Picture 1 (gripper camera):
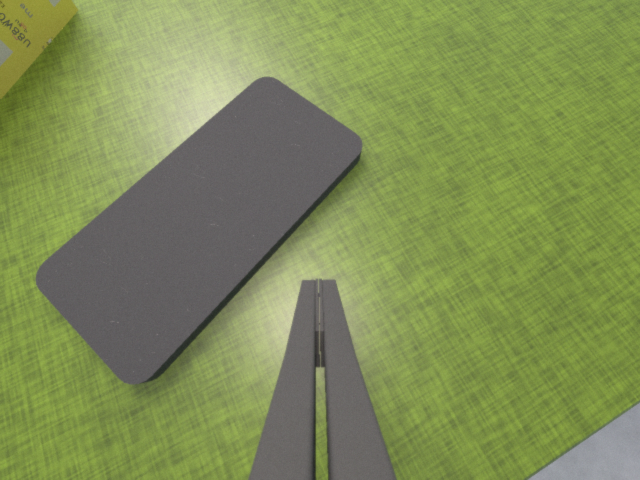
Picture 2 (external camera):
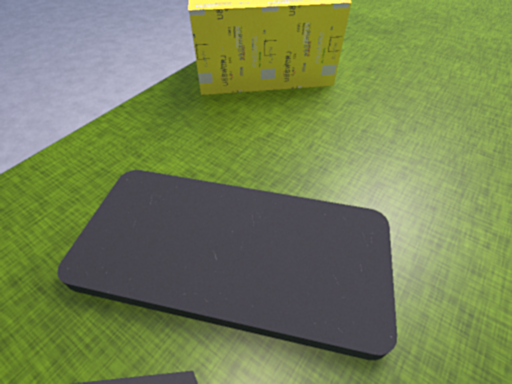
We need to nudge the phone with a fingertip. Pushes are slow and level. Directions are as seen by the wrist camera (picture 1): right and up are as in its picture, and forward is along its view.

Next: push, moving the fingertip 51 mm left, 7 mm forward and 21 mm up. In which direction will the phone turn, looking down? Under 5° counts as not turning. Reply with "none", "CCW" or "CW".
CW

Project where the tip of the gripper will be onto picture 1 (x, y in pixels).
(213, 247)

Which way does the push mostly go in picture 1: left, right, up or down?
left
